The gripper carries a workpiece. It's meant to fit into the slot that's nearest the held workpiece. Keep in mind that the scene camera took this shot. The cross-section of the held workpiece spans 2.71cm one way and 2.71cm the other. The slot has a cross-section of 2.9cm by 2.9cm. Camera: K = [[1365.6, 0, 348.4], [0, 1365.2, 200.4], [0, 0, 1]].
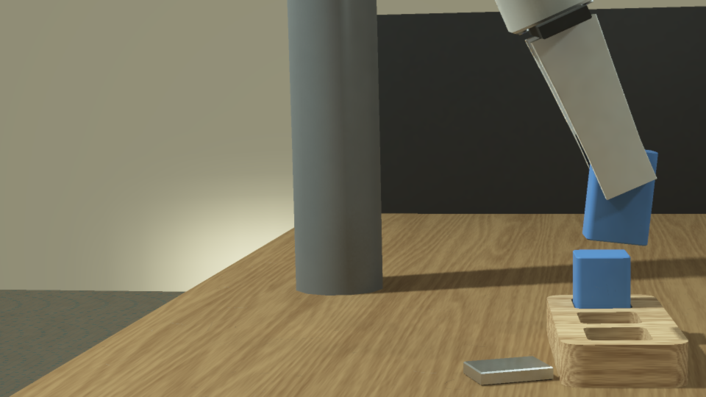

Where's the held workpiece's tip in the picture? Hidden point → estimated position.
(614, 240)
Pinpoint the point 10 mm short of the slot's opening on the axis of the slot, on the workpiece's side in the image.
(617, 312)
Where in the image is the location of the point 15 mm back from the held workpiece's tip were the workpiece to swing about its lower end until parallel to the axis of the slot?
(614, 207)
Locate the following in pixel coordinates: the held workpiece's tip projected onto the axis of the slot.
(617, 240)
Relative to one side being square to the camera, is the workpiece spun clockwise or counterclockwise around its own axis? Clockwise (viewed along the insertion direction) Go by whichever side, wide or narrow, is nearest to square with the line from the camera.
Counterclockwise
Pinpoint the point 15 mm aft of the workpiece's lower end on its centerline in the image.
(617, 207)
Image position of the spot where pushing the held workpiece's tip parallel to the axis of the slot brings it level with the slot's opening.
(614, 333)
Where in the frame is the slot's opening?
(617, 333)
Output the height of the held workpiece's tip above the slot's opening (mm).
43.1 mm
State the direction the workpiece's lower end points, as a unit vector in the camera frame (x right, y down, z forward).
[-0.10, 0.99, 0.08]
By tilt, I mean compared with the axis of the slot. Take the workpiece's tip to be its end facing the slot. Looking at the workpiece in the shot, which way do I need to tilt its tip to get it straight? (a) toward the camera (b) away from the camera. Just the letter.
b
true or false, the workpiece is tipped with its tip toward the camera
true
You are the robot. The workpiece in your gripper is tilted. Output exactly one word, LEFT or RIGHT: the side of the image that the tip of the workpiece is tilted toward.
LEFT
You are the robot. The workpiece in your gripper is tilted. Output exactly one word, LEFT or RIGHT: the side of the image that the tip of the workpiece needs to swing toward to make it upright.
RIGHT
